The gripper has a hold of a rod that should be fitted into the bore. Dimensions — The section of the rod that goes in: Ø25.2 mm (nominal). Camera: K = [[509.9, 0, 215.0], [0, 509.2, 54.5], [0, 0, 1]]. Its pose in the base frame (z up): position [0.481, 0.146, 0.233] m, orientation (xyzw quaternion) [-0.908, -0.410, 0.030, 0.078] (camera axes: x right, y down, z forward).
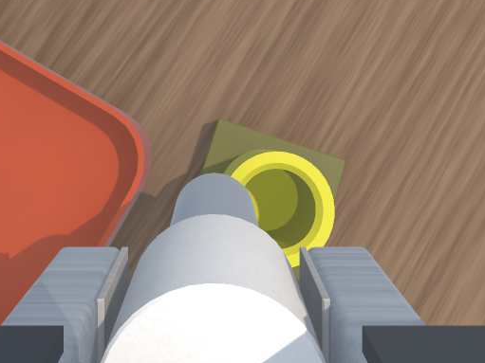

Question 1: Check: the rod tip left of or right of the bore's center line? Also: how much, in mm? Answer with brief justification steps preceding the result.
Tip at [214, 210], bore at [277, 209]
Gap along the axis ≈ 1.9 mm
Pushed straight in, it lands at [214, 209]
Its miss has a component of 63.5 px left
Scale that way ≈ 3.06 px/mm
Offset = 63.5 / 3.06 = 20.8 mm
Answer: left, 20.8 mm
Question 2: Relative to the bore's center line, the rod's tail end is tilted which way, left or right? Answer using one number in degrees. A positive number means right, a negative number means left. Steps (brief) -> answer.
Tip at [214, 210]
50 mm back along its center line: [213, 278]
If it were straight, that would be at [216, 240]
The difference has a component of 2.3 px left
At about 4.44 px/mm, that's 2.3 / 4.44 = 0.5 mm
Its tail end leans asin(0.5 / 50) = 1° that way, so its tip points right
Answer: -1
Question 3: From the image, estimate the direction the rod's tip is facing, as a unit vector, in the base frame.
[-0.12, 0.12, -0.99]
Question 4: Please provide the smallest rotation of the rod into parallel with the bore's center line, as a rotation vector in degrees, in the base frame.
[-7, -7, 0]
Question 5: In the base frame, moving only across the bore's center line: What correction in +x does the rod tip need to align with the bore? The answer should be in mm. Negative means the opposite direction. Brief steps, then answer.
Move right ≈ 20.7 mm, along [0.66, 0.75, 0.00]
Move down in the image ≈ -0.2 mm, along [0.75, -0.66, 0.00]
x: 20.7 × 0.66 + -0.2 × 0.75 = 13.5 mm
Answer: +13.5
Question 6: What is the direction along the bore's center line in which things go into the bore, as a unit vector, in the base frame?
[0.00, 0.00, -1.00]
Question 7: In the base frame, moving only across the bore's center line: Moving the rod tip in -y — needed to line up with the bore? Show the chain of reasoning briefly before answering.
Move right ≈ 20.7 mm, along [0.66, 0.75, 0.00]
Move down in the image ≈ -0.2 mm, along [0.75, -0.66, 0.00]
y: 20.7 × 0.75 + -0.2 × -0.66 = 15.7 mm
Answer: no
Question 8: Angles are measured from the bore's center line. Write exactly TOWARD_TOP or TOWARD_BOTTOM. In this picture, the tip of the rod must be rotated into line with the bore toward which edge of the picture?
TOWARD_BOTTOM
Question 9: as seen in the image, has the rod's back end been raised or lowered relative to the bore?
it's been lowered.
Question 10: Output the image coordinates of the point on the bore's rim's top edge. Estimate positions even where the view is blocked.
[277, 169]
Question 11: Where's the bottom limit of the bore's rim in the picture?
[278, 250]
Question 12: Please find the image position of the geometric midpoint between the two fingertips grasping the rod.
[213, 305]
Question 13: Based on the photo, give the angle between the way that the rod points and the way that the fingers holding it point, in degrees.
0°
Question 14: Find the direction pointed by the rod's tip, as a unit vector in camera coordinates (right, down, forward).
[0.00, 0.00, 1.00]
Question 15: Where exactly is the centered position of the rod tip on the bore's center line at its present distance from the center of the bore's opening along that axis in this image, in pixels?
[278, 210]
